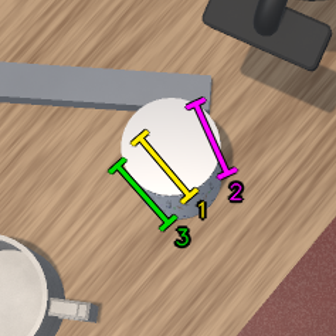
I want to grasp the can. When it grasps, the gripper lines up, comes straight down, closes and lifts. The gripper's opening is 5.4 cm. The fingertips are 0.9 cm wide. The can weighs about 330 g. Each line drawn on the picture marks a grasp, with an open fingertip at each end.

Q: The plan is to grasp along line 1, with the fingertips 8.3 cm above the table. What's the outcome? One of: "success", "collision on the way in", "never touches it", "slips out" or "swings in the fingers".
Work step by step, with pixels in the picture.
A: Open fingertips: (139, 137) and (189, 195)
Way in: a finger hits the can at (129, 129).
Answer: collision on the way in
